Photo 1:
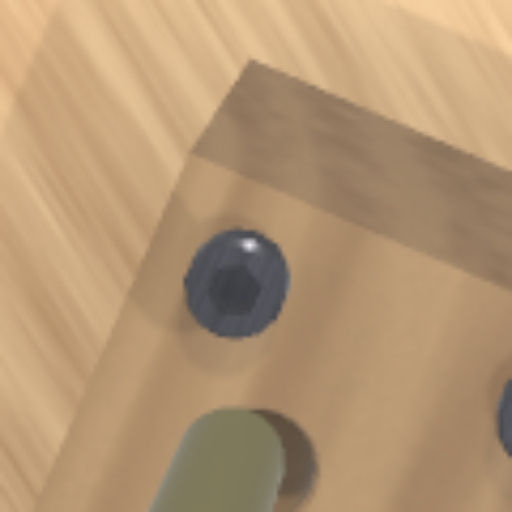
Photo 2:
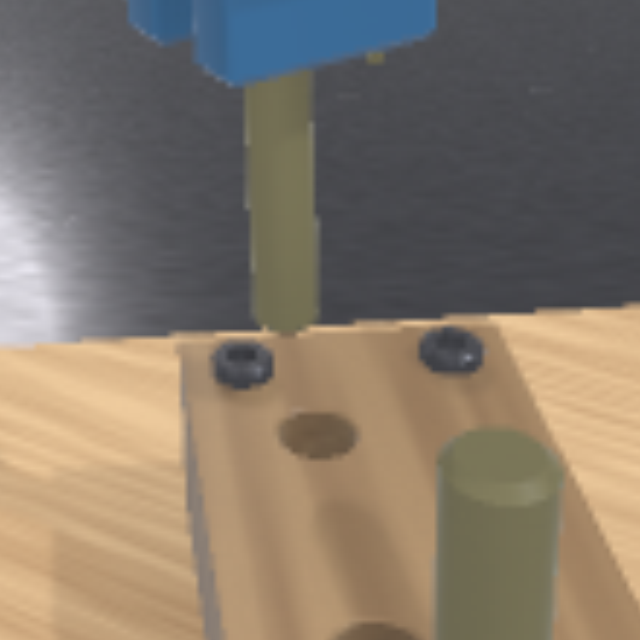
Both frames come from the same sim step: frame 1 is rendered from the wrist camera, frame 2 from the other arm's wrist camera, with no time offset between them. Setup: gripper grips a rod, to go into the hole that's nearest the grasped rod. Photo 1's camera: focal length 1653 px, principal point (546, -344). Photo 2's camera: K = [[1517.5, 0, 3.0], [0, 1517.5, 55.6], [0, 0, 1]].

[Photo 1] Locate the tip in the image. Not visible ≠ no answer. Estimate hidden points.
(232, 455)
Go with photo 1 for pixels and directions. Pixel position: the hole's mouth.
(255, 470)
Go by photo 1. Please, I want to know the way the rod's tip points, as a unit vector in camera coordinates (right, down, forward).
[-0.01, 0.02, 1.00]
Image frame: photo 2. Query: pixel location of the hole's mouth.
(317, 432)
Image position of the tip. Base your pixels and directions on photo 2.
(286, 321)
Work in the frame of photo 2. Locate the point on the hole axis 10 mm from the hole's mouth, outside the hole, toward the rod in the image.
(316, 334)
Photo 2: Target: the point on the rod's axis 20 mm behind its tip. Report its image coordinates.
(278, 111)
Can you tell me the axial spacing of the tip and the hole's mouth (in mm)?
8.3 mm
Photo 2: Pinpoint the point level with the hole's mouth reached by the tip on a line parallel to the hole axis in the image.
(287, 400)
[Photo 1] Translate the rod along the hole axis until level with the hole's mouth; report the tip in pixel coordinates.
(260, 381)
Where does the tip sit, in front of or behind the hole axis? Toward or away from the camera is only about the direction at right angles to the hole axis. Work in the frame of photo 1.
In front
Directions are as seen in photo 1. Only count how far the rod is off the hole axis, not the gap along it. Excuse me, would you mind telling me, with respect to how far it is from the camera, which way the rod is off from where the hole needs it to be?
Too near the camera
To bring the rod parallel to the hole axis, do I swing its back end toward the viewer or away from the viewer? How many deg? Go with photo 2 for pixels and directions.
Toward, 2°
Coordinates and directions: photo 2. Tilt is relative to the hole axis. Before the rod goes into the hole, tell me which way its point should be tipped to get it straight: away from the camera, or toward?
Away
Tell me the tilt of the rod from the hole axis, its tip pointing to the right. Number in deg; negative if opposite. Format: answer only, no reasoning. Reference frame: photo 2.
1
